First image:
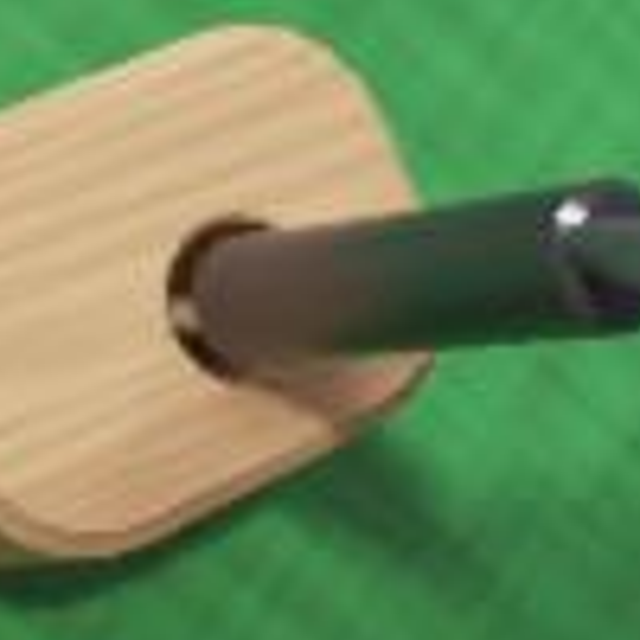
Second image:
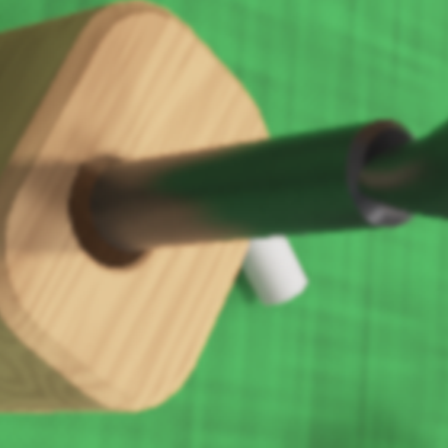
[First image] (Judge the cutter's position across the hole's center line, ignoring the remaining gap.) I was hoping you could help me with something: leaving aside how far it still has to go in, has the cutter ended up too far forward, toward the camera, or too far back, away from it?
forward
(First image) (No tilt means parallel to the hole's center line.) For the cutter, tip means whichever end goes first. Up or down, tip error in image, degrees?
Up 6°
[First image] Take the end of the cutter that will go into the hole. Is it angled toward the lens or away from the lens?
Toward the lens
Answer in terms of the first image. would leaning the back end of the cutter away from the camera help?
no
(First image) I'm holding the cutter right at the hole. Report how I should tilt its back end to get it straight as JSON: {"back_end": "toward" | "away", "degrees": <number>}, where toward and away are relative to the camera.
{"back_end": "toward", "degrees": 7}
